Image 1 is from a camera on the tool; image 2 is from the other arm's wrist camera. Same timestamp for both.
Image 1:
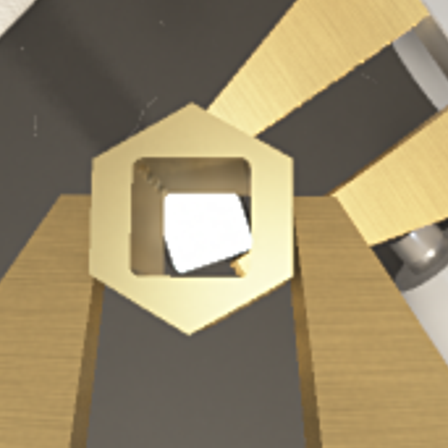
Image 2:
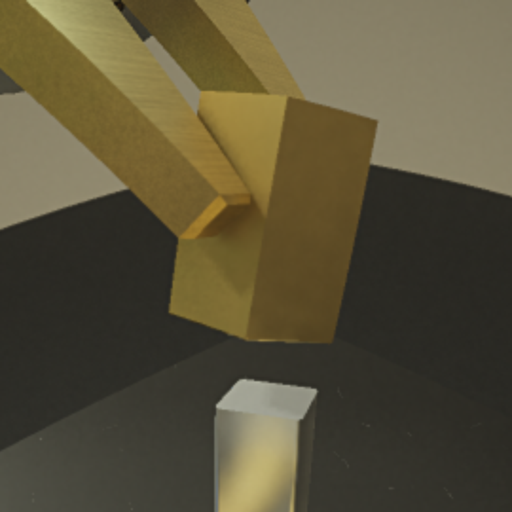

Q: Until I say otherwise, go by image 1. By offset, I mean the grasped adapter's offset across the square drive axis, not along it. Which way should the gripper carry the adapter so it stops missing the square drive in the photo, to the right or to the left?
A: It should carry it to the left.
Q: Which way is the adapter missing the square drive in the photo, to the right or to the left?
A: It's missing it to the right.
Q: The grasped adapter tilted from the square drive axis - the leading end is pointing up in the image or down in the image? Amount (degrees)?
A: Down, 6°
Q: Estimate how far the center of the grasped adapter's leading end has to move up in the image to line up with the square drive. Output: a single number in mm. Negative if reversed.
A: 2.4
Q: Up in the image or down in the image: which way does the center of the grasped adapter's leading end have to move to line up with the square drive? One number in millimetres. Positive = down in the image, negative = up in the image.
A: -2.4
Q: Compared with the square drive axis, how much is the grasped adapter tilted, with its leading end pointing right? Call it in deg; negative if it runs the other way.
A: 5
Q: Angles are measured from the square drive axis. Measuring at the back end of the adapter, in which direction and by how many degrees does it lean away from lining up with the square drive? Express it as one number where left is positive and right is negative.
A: +5°
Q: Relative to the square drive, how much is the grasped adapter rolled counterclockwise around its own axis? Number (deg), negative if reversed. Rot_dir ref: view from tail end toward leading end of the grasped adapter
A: -19
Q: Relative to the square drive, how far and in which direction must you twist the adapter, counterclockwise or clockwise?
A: Twist it 19° counterclockwise.
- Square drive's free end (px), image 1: (203, 222)
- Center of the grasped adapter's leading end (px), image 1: (209, 239)
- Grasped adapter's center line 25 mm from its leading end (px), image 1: (194, 221)
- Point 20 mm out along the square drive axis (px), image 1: (204, 223)
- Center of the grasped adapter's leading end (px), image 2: (254, 317)
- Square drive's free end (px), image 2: (268, 398)
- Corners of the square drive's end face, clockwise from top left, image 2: (240, 378), (318, 389), (301, 420), (213, 408)
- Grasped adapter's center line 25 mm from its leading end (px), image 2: (284, 143)
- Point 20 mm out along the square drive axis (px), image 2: (273, 263)
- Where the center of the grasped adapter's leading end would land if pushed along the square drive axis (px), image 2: (252, 395)
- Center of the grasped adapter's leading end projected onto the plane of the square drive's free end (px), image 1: (208, 237)
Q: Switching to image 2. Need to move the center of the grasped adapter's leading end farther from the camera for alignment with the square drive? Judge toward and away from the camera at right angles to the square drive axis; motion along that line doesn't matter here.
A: No
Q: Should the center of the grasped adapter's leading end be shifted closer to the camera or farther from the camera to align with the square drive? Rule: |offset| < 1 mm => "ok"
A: ok
